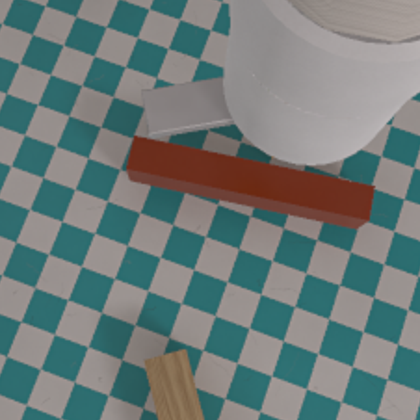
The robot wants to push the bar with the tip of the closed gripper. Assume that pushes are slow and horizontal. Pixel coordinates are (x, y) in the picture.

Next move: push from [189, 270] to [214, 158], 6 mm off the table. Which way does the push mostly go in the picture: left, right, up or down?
up

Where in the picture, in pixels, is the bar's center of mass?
[248, 183]

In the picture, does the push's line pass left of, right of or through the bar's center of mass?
Left of it

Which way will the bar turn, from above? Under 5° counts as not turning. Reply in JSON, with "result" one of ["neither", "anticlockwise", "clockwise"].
{"result": "clockwise"}
